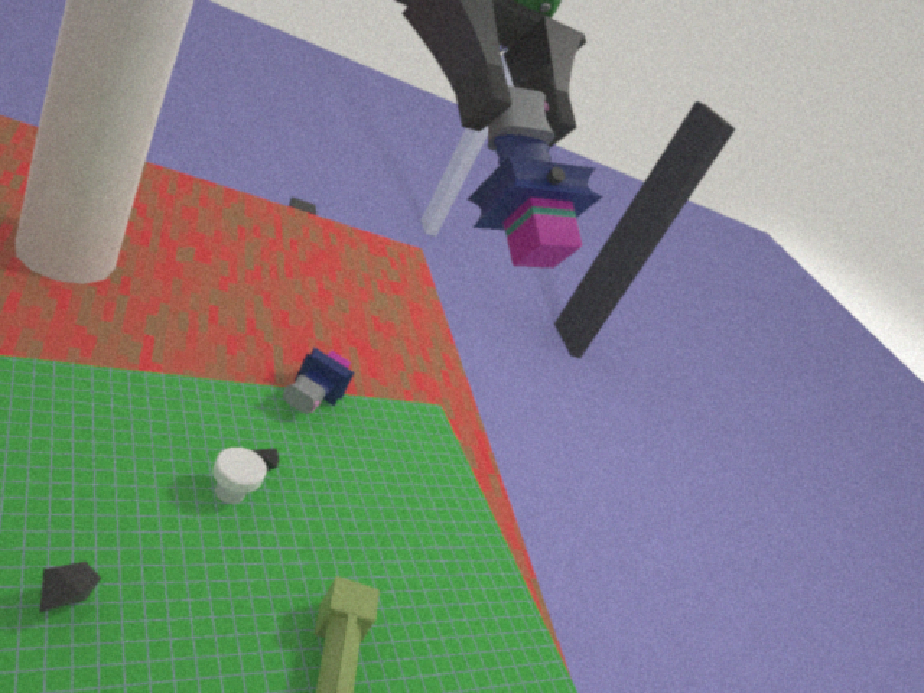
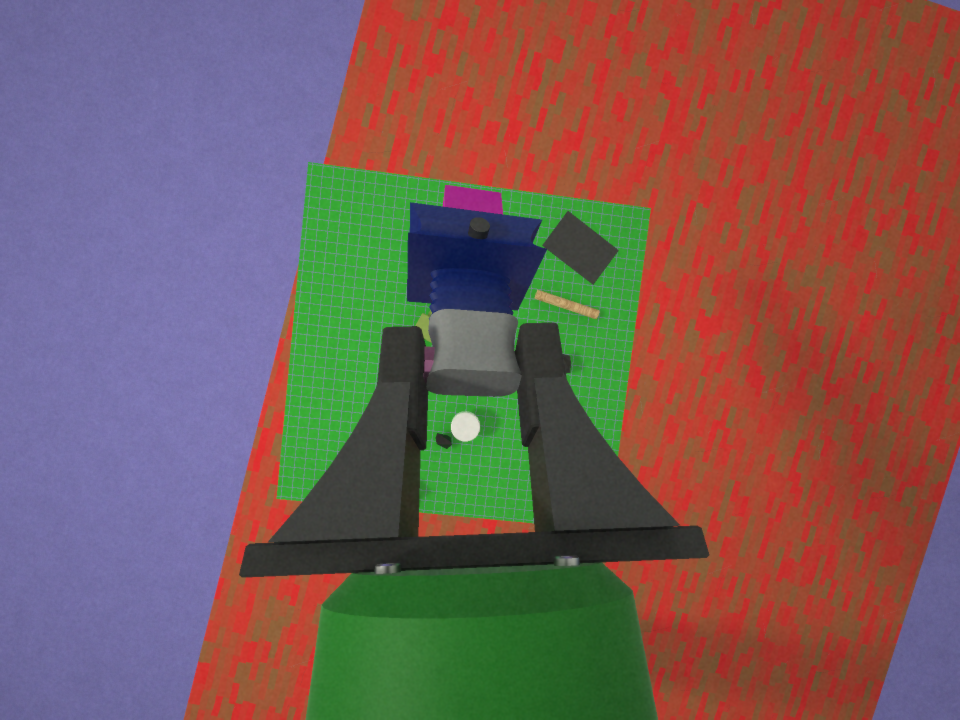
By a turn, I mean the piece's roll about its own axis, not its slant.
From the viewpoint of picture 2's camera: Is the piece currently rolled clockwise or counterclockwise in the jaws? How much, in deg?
10° clockwise
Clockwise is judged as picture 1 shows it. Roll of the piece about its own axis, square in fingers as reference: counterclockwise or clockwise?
Counterclockwise
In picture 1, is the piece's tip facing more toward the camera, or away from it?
Toward
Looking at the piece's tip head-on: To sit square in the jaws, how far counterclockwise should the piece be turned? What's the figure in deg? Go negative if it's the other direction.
-10
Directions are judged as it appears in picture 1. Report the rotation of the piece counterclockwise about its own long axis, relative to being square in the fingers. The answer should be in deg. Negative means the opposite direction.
10
